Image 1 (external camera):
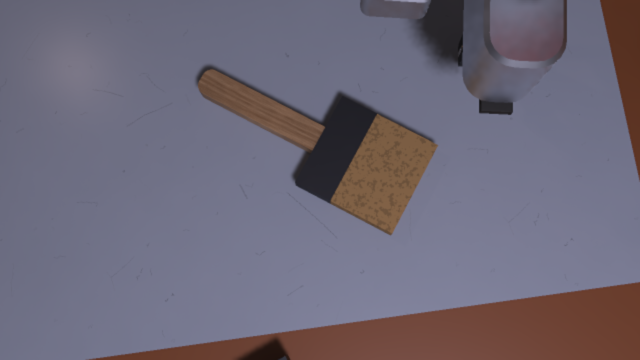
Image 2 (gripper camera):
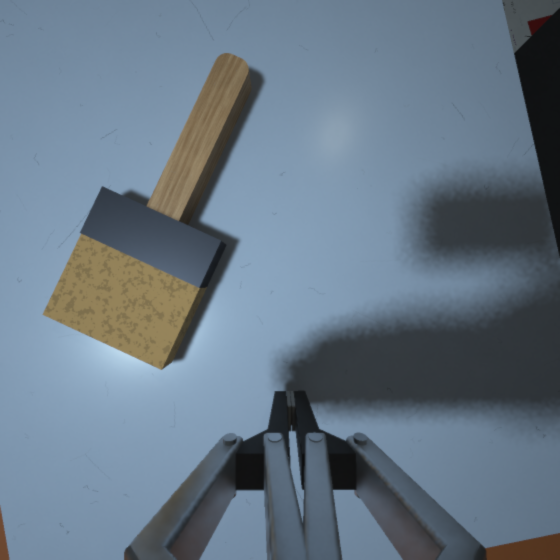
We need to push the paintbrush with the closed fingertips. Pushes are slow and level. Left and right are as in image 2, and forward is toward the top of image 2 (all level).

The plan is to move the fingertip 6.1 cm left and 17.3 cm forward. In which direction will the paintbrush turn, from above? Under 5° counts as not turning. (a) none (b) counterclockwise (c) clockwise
b
